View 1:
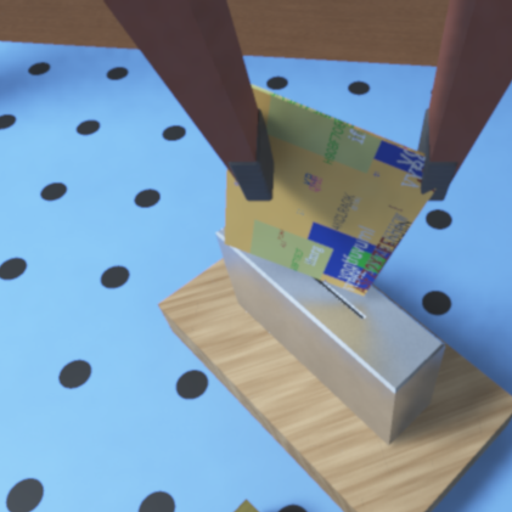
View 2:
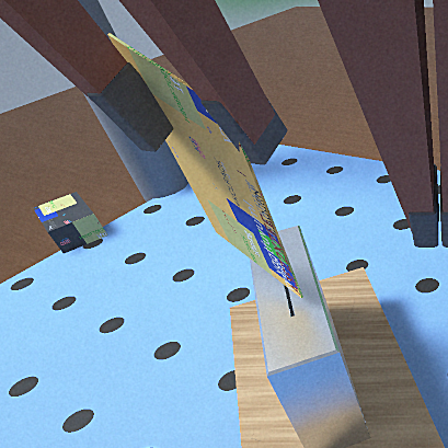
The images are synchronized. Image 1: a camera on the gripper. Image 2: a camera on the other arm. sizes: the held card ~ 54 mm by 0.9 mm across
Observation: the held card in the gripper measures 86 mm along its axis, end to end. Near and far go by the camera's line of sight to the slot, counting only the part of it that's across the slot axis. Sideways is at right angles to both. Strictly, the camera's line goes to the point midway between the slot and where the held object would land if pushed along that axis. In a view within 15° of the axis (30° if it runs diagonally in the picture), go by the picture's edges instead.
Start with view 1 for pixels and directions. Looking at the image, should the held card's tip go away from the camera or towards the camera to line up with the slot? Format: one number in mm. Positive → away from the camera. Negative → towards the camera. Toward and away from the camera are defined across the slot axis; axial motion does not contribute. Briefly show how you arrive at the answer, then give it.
View 1: tip at (295, 269), slot at (313, 275)
View 2: tip at (258, 263), slot at (284, 279)
Let g be the gap along the axis, d the offset away from view 1's camera, and s the offset to the right in view 1
s ≈ -6.3 mm
In view 1 it looks 2.8 mm out along the axis: 0.58 g + 0.81 d + 0.02 s = 2.8
In view 2 it looks 9.5 mm out along the axis: 0.84 g + 0.41 d - 0.35 s = 9.5
Solving: g = 10.6 mm, d = -4.0 mm
Answer: 4.0

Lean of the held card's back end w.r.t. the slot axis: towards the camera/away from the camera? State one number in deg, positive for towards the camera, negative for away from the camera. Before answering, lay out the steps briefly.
Tip at (295, 269)
50 mm back along its center line: (317, 200)
If it were straight, that would be at (279, 168)
The difference has a component of 30.3 px towards the camera
At about 2.51 px/mm, that's 30.3 / 2.51 = 12.1 mm
Its back end leans asin(12.1 / 50) = 14° that way, so its tip points away from the camera
Answer: 14

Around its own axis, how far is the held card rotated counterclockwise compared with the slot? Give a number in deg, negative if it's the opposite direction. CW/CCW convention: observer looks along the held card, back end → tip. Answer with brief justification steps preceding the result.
Across its tip, its midline runs from (228, 244) to (360, 294)
Matched to the slot, that would run from (249, 219) to (342, 321)
So it's rolled about 29° counterclockwise
Answer: 29

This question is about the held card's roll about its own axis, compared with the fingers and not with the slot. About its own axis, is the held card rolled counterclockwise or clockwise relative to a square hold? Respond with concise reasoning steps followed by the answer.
Across its tip, its midline runs from (228, 244) to (360, 294)
Square in the fingers, that would run from (223, 262) to (363, 275)
So it's rolled about 17° clockwise
Answer: Clockwise

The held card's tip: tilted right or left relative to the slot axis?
Left

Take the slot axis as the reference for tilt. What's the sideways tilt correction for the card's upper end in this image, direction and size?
Left, 11°
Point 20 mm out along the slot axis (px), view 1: (309, 242)
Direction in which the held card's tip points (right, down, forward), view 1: [-0.23, 0.36, 0.91]
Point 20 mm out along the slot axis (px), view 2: (268, 240)
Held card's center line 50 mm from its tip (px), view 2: (213, 171)
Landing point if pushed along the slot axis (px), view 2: (267, 283)
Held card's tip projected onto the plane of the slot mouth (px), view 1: (297, 286)
